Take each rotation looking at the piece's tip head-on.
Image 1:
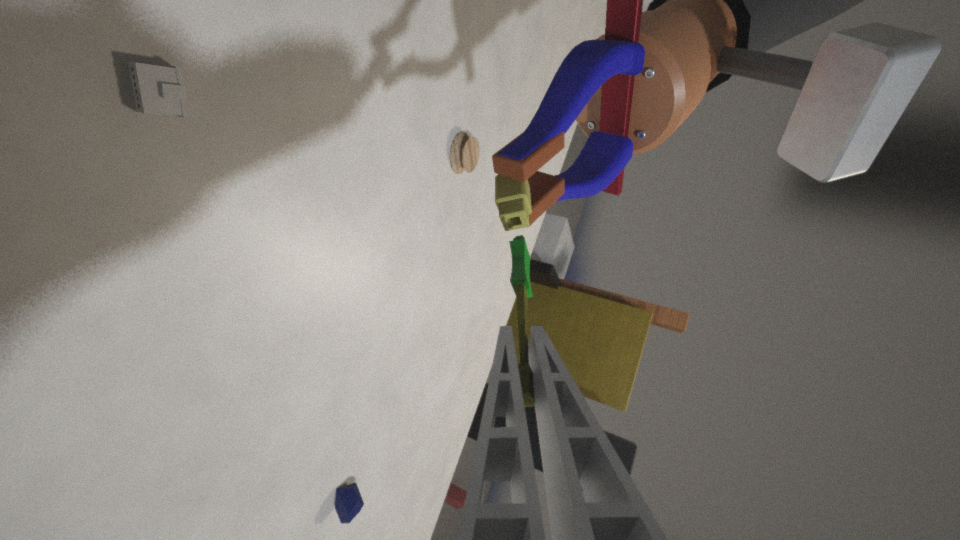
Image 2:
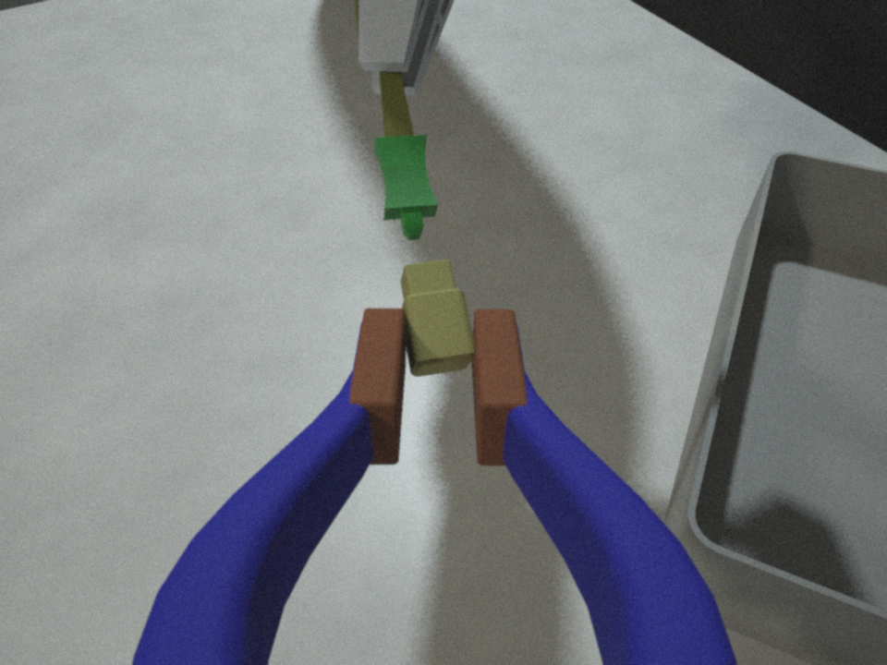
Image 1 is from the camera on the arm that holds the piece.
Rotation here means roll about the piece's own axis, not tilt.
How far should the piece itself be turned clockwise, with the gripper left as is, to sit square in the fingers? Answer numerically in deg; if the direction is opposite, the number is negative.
-19
